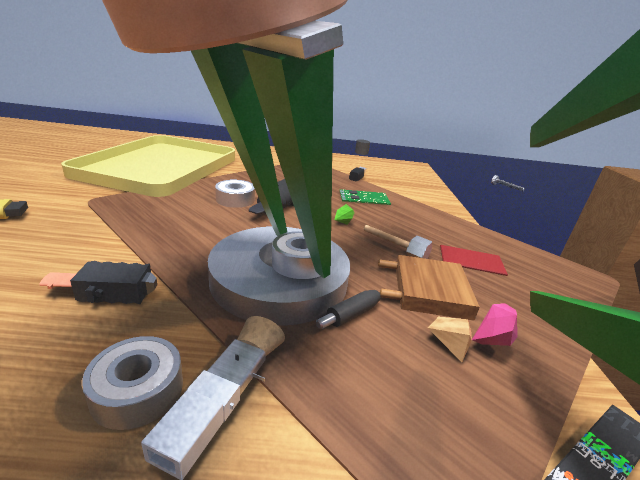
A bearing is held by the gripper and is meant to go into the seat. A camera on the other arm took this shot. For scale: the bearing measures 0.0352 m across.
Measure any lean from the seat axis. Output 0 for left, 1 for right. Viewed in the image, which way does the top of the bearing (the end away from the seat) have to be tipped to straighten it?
1
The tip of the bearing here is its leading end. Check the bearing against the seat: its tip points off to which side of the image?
Right
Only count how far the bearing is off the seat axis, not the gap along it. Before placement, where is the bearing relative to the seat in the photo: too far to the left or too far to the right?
It's too far to the right.
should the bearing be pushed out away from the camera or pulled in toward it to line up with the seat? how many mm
pushed out away from the camera, 11.3 mm
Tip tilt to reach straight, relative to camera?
2° away from the camera.
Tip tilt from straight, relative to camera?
2° toward the camera.
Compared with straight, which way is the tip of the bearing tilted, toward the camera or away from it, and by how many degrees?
Toward the camera, 2°
